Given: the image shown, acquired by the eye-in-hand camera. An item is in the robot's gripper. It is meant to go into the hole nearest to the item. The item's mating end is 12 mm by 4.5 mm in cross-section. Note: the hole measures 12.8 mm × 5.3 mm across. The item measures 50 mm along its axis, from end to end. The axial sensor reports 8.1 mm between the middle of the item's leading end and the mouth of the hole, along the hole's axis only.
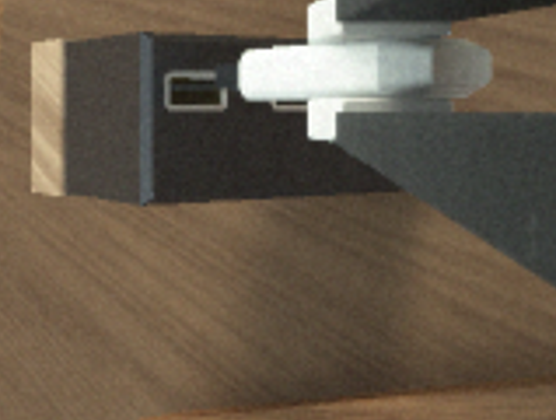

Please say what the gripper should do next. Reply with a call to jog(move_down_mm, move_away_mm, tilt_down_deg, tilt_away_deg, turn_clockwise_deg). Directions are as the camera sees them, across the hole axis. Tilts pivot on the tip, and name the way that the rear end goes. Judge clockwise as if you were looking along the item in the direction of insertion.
jog(2.2, -4.3, 0, 2, 0)
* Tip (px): x=240, y=78
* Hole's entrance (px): x=196, y=91
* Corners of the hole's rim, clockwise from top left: x=169, y=77, x=222, y=78, x=222, y=105, x=169, y=105
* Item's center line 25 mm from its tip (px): x=333, y=73
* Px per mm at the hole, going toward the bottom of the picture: 5.1
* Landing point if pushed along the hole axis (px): x=213, y=79
